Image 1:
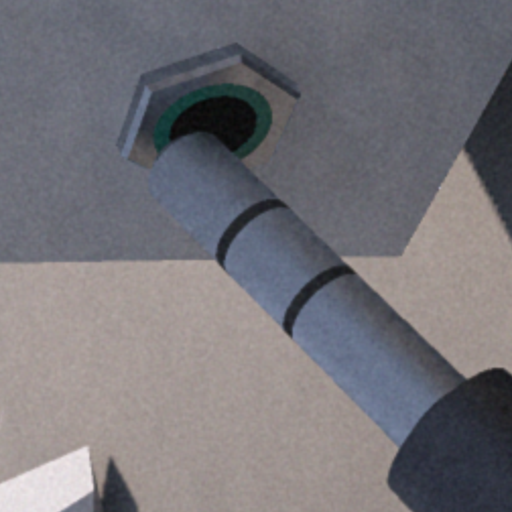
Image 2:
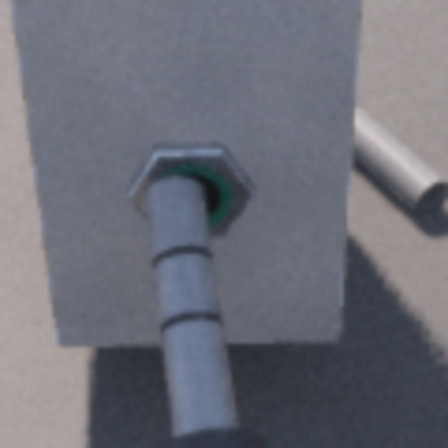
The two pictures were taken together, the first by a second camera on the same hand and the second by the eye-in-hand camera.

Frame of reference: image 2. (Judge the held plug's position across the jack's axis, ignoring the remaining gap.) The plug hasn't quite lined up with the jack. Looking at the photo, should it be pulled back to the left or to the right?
It should be pulled back to the right.
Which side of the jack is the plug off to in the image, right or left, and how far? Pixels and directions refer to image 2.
Left, 2.0 mm
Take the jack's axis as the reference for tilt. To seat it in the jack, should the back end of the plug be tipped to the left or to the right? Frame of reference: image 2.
left
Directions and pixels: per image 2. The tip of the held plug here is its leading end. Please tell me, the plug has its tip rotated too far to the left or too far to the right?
Too far to the left.
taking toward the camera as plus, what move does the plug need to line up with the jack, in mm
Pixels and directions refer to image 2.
-2.6 mm
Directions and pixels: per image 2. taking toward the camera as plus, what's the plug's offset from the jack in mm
+2.6 mm
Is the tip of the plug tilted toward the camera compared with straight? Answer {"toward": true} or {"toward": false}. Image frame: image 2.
{"toward": true}
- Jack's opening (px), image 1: (213, 128)
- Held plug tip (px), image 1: (176, 159)
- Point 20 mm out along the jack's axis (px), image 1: (296, 337)
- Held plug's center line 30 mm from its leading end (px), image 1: (450, 430)
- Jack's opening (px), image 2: (191, 197)
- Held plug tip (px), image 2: (172, 186)
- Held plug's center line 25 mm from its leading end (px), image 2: (202, 402)
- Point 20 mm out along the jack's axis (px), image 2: (191, 327)
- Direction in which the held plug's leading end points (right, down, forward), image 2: [-0.14, -0.90, 0.42]
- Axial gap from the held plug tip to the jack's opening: 1.4 mm
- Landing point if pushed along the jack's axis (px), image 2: (172, 178)
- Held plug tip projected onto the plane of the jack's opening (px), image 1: (171, 145)
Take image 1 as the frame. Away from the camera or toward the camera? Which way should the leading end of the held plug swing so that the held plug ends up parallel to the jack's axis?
Away
